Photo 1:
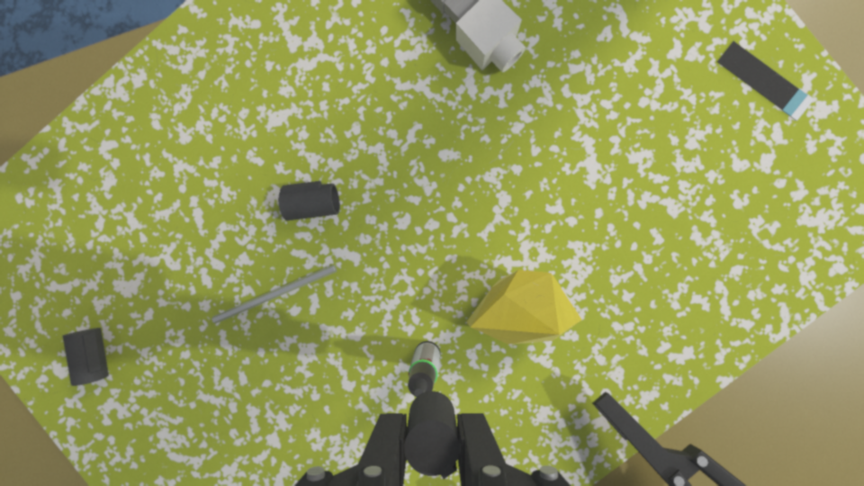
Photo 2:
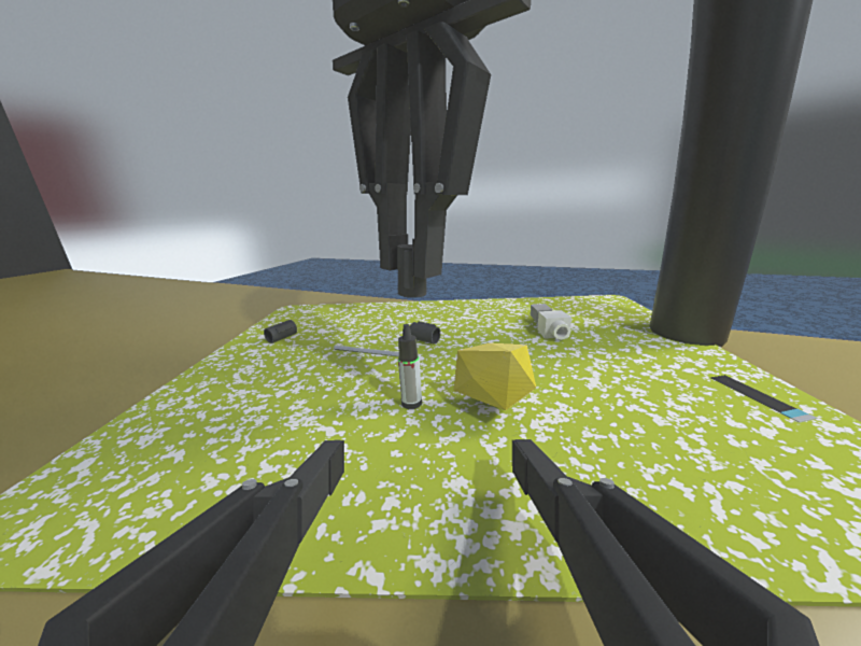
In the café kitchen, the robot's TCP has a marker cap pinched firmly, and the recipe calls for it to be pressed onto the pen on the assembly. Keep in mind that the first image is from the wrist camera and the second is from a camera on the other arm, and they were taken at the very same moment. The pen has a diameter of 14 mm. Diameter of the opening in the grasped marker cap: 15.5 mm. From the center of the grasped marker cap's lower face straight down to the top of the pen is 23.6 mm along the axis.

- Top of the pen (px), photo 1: (418, 393)
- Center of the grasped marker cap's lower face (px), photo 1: (431, 413)
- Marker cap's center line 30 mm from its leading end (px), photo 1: (432, 447)
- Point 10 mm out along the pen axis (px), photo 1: (416, 401)
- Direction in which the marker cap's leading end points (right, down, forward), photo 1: [0.00, 0.01, 1.00]
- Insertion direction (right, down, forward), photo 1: [0.05, -0.03, 1.00]
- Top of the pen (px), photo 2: (406, 324)
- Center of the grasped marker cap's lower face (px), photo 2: (412, 293)
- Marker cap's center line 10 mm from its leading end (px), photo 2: (412, 278)
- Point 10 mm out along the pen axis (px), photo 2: (405, 311)
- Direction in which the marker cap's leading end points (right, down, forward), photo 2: [-0.02, 0.94, 0.34]
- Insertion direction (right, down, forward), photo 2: [0.05, 0.94, 0.34]
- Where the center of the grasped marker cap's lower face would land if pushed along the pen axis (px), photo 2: (414, 326)
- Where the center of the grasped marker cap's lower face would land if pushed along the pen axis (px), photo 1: (434, 392)
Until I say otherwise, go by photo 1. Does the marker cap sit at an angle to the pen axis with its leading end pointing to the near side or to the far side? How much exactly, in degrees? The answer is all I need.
Far side, 3 deg
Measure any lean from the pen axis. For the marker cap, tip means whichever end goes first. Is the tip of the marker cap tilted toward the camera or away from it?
away
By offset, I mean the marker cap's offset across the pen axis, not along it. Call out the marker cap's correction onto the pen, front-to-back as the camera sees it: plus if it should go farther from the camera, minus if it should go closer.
+1.9 mm
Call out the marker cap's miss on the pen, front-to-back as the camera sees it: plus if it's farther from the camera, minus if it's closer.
-1.9 mm
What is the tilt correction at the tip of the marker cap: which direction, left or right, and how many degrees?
Right, 3°
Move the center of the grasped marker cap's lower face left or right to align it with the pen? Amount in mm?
Left, 7.2 mm
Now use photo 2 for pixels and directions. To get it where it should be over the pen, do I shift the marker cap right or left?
left
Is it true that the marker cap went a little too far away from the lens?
No
